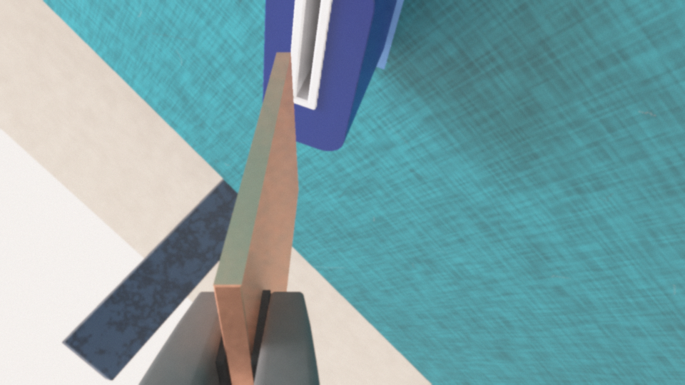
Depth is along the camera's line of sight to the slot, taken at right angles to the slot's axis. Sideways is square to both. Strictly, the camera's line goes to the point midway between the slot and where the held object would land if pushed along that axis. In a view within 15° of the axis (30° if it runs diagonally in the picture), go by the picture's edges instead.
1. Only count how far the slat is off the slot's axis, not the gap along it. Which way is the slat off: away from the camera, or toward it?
toward

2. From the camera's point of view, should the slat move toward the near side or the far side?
Toward the far side.

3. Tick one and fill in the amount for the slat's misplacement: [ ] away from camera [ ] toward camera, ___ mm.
Toward camera, 4 mm

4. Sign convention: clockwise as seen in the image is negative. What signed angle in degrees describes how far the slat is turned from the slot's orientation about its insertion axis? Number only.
12

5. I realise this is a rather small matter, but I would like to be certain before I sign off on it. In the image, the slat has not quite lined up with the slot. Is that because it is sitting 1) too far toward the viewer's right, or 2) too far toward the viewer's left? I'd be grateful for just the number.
1

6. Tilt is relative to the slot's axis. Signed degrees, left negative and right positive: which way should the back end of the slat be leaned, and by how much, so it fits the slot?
-8°

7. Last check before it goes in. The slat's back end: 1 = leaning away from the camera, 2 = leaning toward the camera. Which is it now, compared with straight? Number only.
2

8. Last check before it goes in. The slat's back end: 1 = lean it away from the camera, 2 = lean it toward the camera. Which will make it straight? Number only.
1
